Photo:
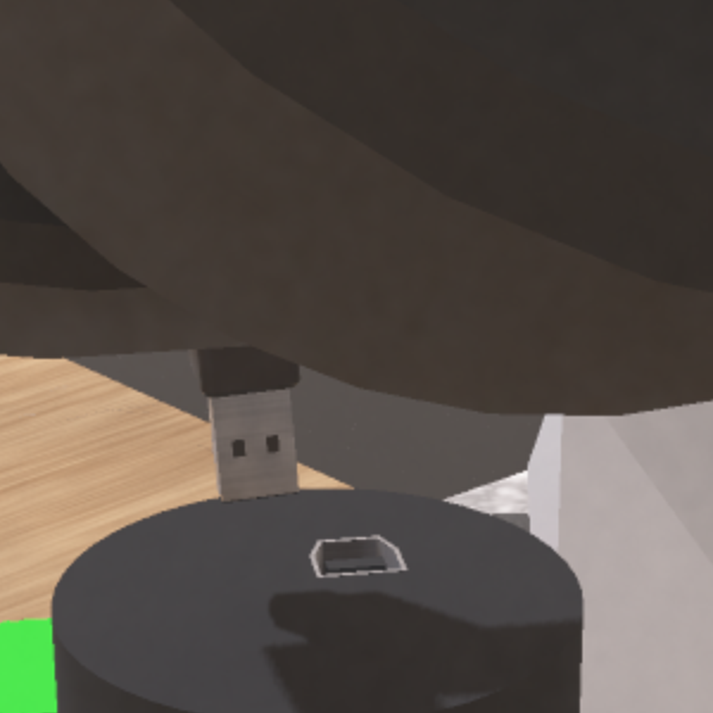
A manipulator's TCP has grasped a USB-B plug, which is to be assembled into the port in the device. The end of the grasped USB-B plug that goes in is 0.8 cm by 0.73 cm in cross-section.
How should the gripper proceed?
Swing the USB-B plug's top 4.3 deg to the right and 5.5 deg nearer to the camera, pivoting on its leading end. Move the USB-B plug 10.3 mm to the right and 7.6 mm further from the camera. Then slide it straight in.

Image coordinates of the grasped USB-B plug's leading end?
[256, 488]

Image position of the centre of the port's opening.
[355, 556]

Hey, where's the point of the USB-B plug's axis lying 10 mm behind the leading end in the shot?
[246, 395]

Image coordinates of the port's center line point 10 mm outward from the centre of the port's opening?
[354, 471]

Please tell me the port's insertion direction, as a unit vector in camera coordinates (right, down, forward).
[0.00, 0.88, 0.48]

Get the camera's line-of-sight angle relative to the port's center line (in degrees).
64.5 deg

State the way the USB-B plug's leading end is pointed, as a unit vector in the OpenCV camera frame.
[0.08, 0.92, 0.39]

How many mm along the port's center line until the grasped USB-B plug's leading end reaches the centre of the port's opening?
11.6 mm

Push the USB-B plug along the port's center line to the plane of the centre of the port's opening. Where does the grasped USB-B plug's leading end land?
[259, 588]

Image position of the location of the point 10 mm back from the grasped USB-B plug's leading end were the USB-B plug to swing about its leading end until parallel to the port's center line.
[254, 398]
